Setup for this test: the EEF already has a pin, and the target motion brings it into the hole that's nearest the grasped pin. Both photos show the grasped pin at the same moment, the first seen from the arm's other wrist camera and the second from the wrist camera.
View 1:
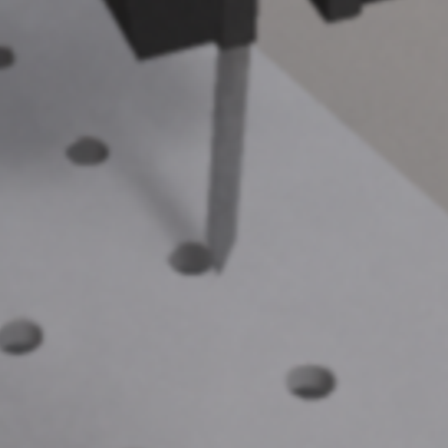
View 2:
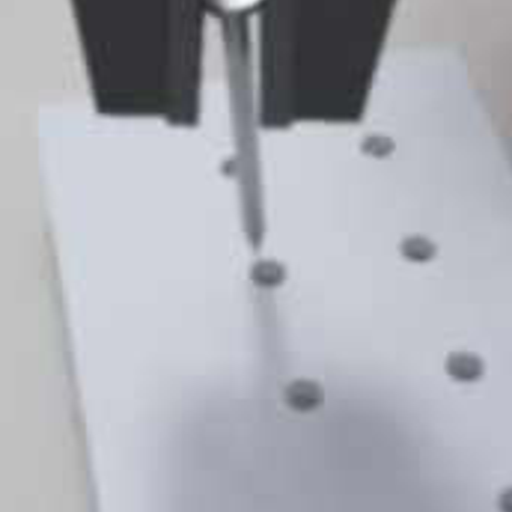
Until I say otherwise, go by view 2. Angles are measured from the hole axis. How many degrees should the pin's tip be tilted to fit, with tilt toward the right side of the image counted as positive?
-2.9°

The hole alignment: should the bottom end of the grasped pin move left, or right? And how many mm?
0.9 mm right

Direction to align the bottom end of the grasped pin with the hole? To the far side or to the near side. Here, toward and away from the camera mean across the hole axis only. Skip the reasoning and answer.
Near side

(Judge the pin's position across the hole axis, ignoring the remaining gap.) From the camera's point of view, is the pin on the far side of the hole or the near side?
The far side

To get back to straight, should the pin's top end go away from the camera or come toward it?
Away

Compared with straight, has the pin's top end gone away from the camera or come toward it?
Toward
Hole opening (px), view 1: (191, 258)
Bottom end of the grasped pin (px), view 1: (218, 273)
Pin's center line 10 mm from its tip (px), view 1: (228, 130)
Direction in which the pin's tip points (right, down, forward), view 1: [-0.06, 0.81, 0.58]
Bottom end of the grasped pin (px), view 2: (256, 252)
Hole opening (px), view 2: (268, 272)
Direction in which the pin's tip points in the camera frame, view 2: [0.07, 0.64, 0.77]
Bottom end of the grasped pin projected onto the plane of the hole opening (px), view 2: (256, 253)
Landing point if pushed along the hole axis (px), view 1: (218, 275)

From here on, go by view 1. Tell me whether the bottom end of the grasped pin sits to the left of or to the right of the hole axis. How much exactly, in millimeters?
1.6 mm right

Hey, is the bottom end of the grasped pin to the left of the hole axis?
No

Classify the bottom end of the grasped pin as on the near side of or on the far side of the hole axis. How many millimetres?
1.4 mm to the near side

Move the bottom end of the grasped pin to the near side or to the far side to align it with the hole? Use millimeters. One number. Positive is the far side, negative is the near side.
+1.4
